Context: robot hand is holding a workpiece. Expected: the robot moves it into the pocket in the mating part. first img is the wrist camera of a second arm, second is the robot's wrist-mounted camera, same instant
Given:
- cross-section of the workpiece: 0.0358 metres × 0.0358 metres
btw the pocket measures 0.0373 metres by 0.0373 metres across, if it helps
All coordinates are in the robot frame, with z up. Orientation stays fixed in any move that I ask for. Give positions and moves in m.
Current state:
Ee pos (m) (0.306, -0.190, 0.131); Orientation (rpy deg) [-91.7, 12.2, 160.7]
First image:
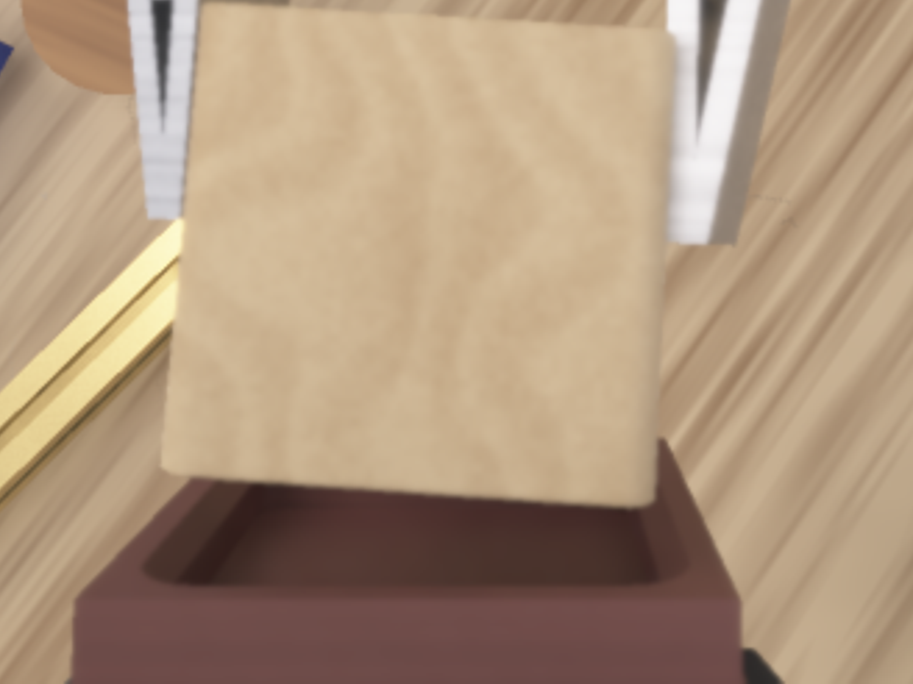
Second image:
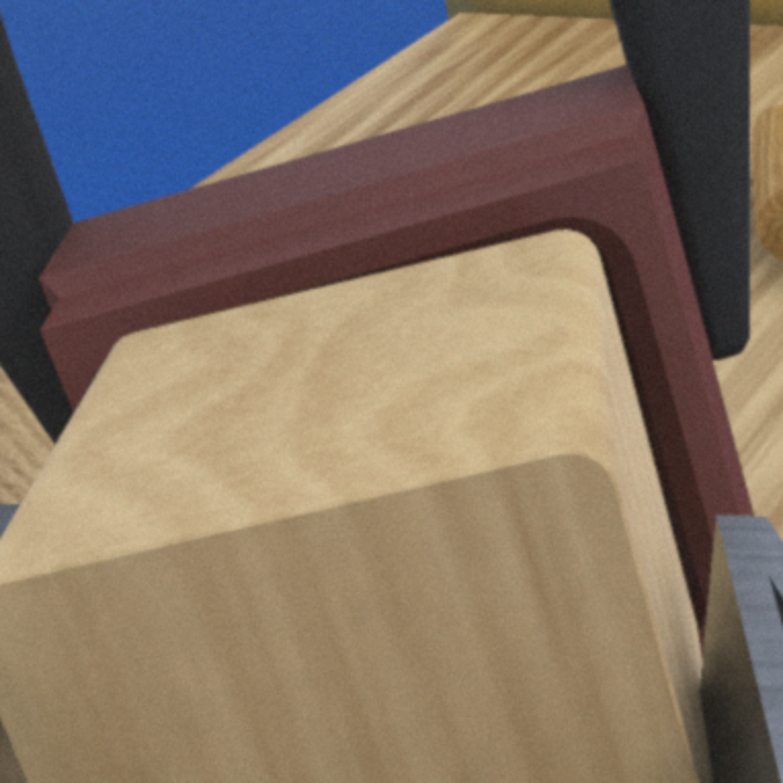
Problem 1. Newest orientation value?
[-91.7, 12.2, 160.7]
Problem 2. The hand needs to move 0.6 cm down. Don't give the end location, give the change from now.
(0.000, 0.000, -0.006)
